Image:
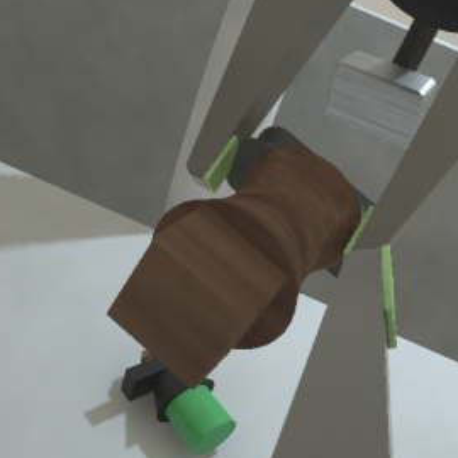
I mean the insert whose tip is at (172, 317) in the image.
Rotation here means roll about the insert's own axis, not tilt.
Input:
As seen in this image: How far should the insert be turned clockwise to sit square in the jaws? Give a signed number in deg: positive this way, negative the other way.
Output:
-15
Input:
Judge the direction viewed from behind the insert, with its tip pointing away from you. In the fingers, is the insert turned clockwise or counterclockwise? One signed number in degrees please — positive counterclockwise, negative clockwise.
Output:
15
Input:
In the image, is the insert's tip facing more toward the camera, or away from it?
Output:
Toward
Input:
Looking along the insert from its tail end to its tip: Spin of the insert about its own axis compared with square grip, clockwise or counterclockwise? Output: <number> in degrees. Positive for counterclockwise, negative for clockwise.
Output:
15
